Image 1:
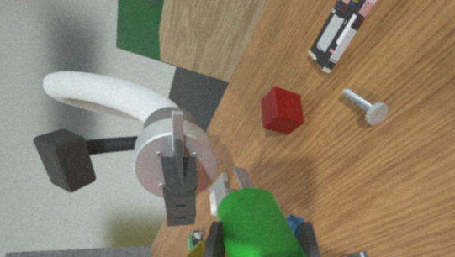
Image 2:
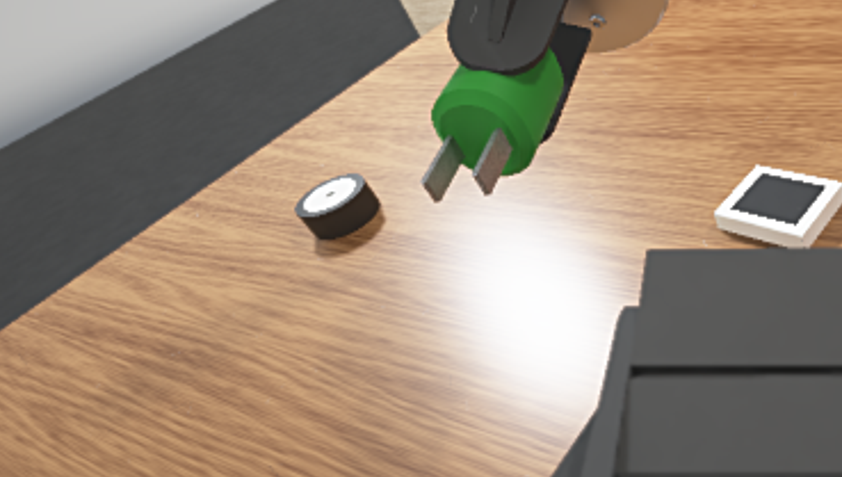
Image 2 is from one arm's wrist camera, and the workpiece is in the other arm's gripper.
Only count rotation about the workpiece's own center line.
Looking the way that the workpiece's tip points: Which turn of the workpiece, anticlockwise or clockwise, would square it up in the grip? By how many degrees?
Anticlockwise, 23.3°
